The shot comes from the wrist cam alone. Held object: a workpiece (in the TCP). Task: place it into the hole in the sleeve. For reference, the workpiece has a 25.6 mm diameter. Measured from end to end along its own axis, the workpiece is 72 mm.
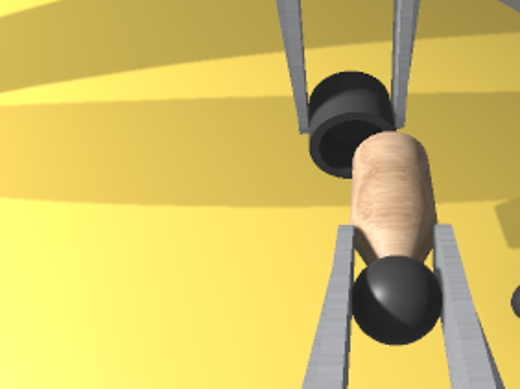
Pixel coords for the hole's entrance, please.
(354, 147)
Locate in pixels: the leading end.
(390, 162)
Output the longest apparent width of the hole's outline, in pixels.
70 px
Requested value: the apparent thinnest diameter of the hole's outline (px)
52 px
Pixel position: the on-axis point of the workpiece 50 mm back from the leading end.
(395, 270)
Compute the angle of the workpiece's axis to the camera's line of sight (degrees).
35°
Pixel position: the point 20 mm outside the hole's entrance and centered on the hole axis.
(357, 182)
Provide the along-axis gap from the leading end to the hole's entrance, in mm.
30.2 mm
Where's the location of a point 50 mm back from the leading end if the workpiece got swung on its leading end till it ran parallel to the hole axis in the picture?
(413, 287)
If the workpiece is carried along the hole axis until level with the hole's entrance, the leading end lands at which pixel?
(380, 108)
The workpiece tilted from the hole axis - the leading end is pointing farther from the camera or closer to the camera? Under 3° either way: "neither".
farther
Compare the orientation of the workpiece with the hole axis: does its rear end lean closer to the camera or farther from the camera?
closer
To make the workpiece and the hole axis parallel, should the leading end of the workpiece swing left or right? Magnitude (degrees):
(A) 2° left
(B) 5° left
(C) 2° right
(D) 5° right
B
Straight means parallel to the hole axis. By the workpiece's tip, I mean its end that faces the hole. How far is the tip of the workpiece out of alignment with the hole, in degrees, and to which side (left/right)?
5 degrees, right
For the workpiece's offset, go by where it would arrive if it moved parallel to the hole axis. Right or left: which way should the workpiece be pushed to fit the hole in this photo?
It should be pushed to the left.
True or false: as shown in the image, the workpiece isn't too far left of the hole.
True
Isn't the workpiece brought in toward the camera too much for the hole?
Yes
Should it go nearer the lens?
No
